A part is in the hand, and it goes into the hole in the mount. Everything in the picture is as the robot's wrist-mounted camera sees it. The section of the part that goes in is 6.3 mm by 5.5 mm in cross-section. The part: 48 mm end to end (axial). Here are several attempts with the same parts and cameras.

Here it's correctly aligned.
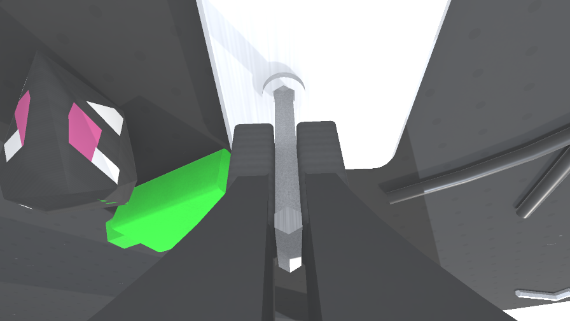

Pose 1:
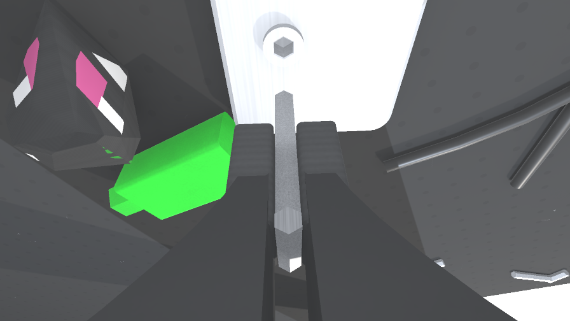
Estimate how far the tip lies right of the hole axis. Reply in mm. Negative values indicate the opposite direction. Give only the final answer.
-0.4
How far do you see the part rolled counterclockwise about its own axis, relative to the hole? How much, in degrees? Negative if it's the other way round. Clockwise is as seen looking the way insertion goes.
0
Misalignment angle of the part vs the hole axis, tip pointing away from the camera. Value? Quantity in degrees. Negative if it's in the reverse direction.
0
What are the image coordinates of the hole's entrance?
[283, 48]
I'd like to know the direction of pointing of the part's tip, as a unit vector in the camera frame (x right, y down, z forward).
[-0.02, -0.74, 0.67]

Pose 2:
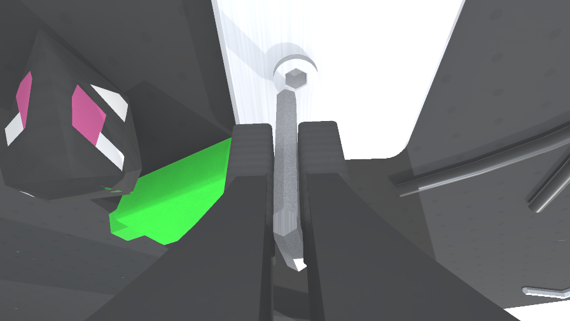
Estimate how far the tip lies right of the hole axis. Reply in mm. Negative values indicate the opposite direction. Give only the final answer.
-3.1
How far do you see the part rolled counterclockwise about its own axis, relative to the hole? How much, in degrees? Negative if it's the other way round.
10
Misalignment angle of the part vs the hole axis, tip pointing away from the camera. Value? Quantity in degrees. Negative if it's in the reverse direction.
-1
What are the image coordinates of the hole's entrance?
[295, 79]
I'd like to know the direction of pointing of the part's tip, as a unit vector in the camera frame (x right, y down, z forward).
[0.01, -0.76, 0.65]

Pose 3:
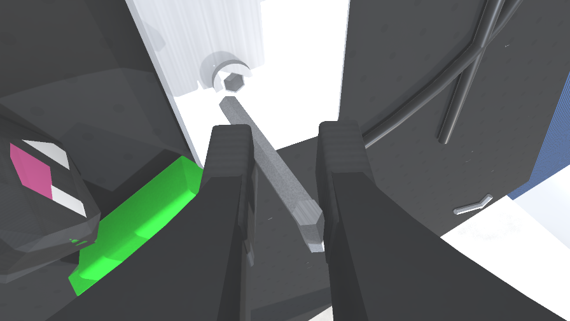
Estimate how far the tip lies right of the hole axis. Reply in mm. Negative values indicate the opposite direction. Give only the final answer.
-4.6
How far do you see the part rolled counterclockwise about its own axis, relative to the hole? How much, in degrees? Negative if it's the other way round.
11
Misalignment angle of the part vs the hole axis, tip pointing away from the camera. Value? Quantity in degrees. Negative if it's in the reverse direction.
-5
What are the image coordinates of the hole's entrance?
[234, 83]
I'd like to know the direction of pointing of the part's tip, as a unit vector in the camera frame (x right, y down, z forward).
[-0.49, -0.66, 0.56]

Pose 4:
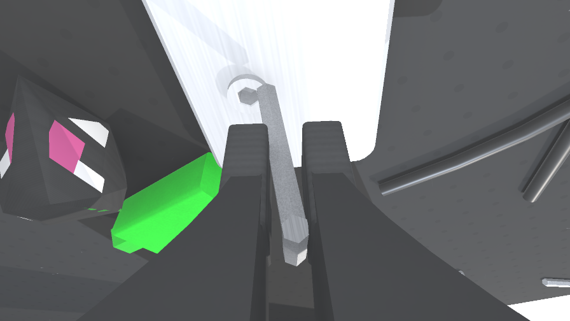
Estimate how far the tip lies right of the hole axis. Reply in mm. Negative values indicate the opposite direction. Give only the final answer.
5.4
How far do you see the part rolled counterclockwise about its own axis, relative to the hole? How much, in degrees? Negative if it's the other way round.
-6
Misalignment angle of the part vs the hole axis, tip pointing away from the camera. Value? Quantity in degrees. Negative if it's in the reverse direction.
-8
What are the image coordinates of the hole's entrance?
[248, 97]
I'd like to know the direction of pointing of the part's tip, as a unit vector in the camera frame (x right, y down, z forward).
[-0.17, -0.82, 0.54]

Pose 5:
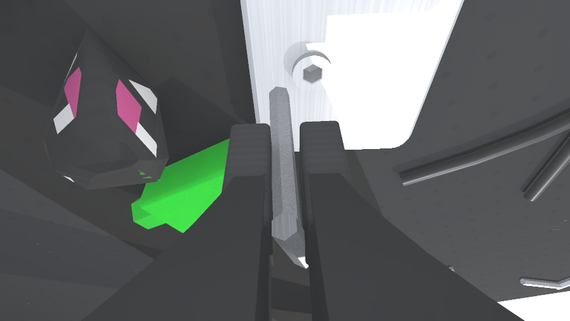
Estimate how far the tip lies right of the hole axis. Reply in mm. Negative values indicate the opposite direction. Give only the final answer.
-11.2
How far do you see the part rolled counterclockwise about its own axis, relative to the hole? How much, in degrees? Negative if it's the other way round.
15
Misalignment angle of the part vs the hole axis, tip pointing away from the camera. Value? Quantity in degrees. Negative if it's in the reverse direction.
-5
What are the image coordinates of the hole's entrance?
[312, 74]
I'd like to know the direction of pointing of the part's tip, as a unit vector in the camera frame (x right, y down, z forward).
[-0.05, -0.79, 0.61]

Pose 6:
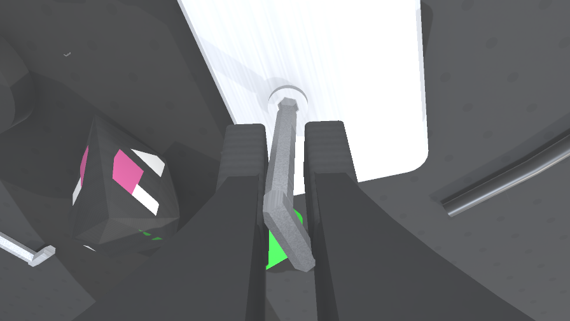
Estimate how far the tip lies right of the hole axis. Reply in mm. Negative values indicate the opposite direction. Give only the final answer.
0.0
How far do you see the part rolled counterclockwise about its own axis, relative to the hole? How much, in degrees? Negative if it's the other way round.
6
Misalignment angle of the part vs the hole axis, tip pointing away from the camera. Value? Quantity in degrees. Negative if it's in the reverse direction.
0
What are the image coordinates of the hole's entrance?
[287, 107]
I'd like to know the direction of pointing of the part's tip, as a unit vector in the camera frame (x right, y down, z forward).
[0.06, -0.57, 0.82]

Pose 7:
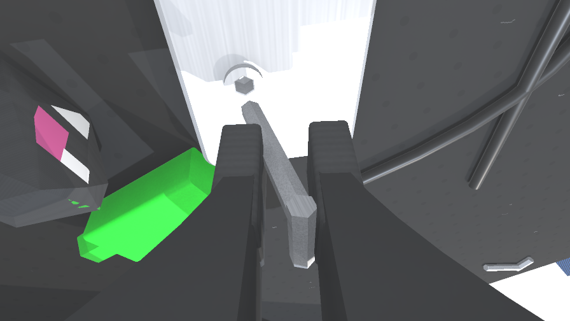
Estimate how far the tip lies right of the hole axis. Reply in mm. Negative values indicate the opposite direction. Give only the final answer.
0.9
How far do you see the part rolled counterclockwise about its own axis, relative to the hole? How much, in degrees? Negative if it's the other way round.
0
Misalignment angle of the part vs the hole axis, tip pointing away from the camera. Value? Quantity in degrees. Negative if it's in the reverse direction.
4
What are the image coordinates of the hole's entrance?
[244, 86]
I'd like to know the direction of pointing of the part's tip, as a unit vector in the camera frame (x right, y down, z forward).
[-0.31, -0.62, 0.72]
